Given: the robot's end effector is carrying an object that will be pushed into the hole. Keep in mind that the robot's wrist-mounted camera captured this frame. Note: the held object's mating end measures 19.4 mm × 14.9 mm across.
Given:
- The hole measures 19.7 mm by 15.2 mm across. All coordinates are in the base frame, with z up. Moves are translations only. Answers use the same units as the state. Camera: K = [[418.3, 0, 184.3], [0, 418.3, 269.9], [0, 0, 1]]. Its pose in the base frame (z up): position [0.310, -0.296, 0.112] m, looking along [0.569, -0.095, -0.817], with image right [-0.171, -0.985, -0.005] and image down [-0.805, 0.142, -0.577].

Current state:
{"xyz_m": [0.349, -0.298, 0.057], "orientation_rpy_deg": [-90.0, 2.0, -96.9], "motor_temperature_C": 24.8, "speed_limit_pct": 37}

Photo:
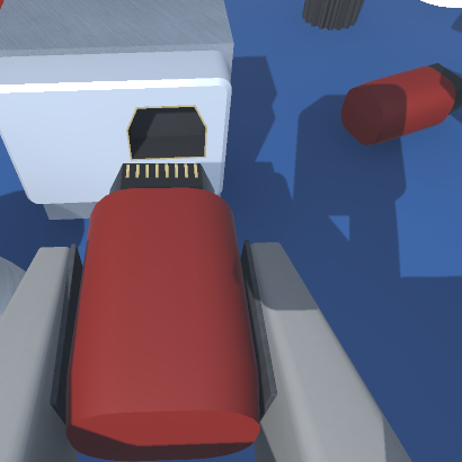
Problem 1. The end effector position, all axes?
[0.349, -0.298, 0.057]
